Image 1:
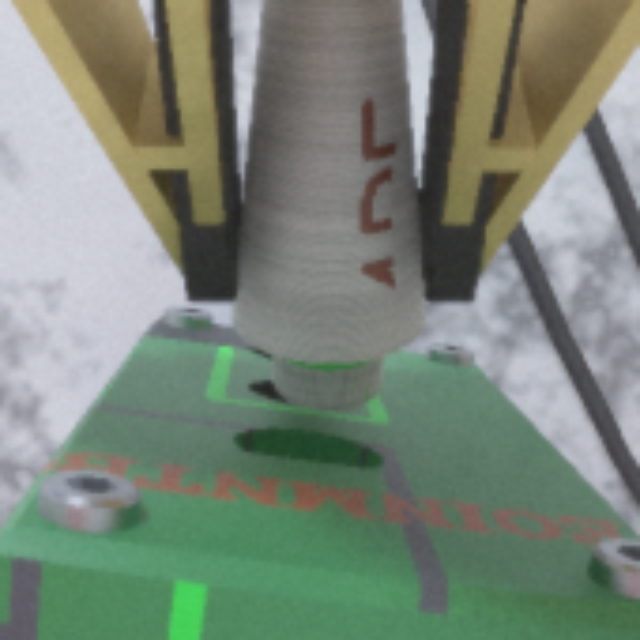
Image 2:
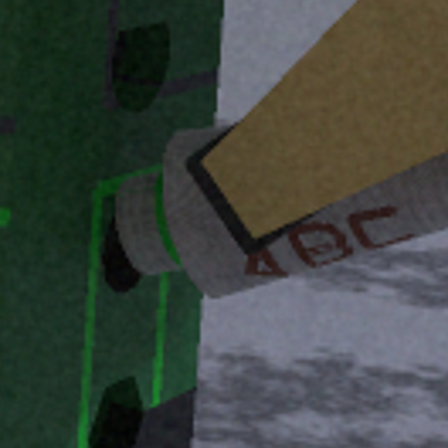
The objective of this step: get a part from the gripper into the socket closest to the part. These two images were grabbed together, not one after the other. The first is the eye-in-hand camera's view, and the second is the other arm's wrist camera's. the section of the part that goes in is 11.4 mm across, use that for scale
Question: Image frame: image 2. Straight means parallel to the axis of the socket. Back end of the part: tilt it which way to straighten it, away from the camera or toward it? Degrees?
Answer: Toward the camera, 2°
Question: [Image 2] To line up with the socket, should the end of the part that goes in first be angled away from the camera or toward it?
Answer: away
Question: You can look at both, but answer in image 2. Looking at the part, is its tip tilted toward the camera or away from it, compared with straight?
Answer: toward
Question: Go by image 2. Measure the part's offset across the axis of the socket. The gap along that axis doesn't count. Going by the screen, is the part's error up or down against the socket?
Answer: The error is up on the screen.
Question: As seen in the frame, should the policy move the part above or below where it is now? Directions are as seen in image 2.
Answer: Below
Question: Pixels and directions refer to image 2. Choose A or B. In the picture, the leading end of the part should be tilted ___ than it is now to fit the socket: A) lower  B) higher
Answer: B
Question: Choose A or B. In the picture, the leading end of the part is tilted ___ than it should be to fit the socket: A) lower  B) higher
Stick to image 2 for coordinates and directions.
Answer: A
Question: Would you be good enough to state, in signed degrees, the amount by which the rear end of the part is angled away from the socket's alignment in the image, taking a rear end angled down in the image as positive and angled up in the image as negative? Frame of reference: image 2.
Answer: -22°
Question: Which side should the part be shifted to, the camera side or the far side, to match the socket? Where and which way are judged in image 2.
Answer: The far side, 3.1 mm.
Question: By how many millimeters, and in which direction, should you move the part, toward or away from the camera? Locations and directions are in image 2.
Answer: 3.1 mm away from the camera
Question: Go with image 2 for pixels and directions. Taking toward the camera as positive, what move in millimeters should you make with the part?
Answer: -3.1 mm
